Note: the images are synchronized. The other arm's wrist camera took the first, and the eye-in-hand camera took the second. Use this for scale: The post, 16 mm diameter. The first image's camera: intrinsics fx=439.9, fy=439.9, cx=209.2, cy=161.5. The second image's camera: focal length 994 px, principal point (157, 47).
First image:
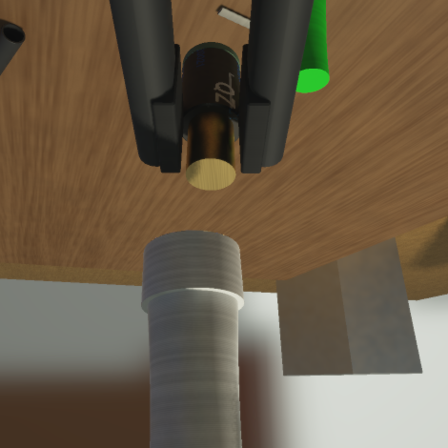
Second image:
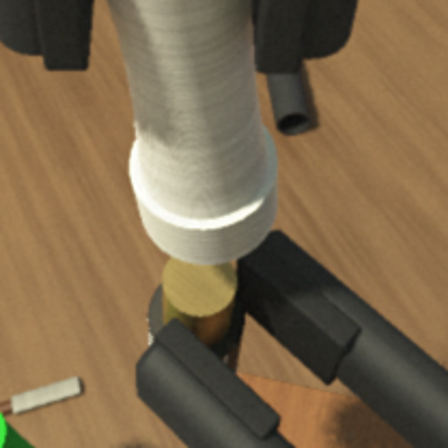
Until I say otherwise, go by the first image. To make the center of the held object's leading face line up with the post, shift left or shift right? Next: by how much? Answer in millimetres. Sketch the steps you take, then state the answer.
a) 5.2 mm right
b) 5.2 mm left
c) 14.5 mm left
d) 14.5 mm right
Leading end at (191, 251), post at (210, 175)
Gap along the axis ≈ 25.3 mm
Pushed straight on, it lands at (194, 182)
Its miss has a component of 16.1 px left
Scale that way ≈ 3.12 px/mm
Offset = 16.1 / 3.12 = 5.2 mm
=> a
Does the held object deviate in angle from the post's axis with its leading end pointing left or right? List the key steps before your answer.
Leading end at (191, 251)
30 mm back along its center line: (194, 364)
If it were straight, that would be at (187, 361)
The difference has a component of 6.3 px right
At about 4.1 px/mm, that's 6.3 / 4.1 = 1.5 mm
Its rear end leans asin(1.5 / 30) = 3° that way, so its leading end points left
=> left
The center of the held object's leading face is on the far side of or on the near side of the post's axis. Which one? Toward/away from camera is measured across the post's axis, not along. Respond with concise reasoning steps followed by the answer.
The first image: leading end at (191, 251), post at (210, 175)
The second image: leading end at (208, 200), post at (199, 279)
Let g be the gap along the axis, d the offset away from the first image's camera, and s the offset to the right in the first image
s ≈ -5.2 mm
In the first image it looks 21.9 mm out along the axis: 0.77 g + 0.63 d + 0.02 s = 21.9
In the second image it looks 0.5 mm across the axis (right is positive): -0.76 d - 0.65 s = 0.5
Solving: g = 25.5 mm, d = 3.8 mm
=> far side
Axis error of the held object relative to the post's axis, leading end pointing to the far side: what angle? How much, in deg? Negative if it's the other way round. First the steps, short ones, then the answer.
If it were straight, the held object would be seen about 61° from end-on
It's seen about 66° from end-on
Its rear end leans 66 - 61 = 5° to the far side, so its leading end points to the near side
=> -5
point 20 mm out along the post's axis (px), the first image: (210, 228)
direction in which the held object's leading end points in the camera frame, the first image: [-0.04, -0.81, 0.58]
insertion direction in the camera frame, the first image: [0.01, -0.75, 0.66]
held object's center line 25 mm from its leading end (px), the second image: (199, 134)
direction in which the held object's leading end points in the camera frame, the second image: [0.10, 0.59, 0.80]
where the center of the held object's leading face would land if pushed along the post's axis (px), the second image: (204, 252)
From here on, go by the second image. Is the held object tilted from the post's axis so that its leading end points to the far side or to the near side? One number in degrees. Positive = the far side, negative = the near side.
-1
